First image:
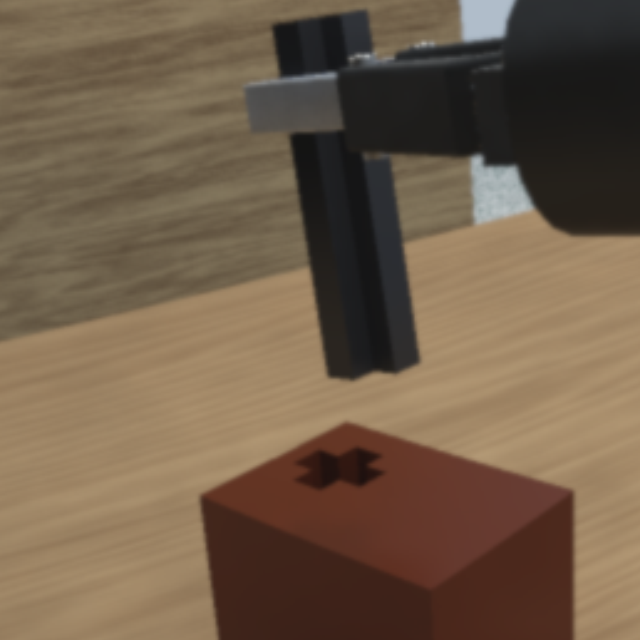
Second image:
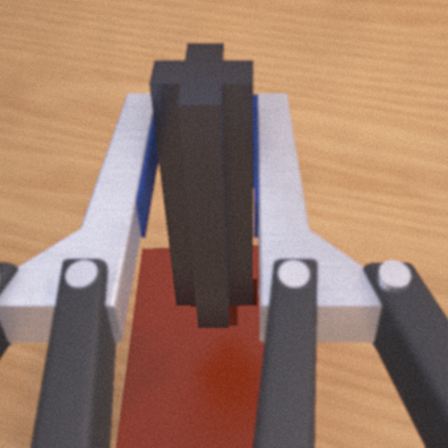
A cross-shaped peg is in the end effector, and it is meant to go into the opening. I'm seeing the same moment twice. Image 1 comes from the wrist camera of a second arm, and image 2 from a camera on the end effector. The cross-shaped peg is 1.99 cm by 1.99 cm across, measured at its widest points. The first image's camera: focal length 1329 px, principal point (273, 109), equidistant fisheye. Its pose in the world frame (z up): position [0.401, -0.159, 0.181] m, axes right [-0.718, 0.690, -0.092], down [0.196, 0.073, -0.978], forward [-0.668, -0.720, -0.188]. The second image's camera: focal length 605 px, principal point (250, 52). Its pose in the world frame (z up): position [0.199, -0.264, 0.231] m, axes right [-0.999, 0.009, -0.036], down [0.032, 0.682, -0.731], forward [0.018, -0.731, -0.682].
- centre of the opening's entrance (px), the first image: (338, 467)
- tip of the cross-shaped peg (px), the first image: (373, 365)
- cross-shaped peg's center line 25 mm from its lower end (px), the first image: (355, 249)
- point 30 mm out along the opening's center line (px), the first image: (328, 344)
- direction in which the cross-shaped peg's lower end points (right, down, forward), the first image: [0.16, 0.99, 0.06]
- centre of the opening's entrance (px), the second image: (224, 292)
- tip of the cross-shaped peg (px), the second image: (215, 292)
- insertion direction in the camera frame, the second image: [0.04, 0.73, 0.68]
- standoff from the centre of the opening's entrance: 28.1 mm
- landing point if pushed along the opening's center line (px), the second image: (222, 336)
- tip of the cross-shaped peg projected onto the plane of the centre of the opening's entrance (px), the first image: (381, 483)
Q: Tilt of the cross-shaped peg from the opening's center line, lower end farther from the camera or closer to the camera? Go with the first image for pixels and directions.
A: closer
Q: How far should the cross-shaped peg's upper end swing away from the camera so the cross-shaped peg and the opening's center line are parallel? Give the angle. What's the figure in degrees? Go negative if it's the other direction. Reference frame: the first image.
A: -7
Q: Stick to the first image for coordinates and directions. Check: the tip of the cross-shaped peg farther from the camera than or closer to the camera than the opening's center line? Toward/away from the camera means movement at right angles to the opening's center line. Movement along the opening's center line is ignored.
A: closer
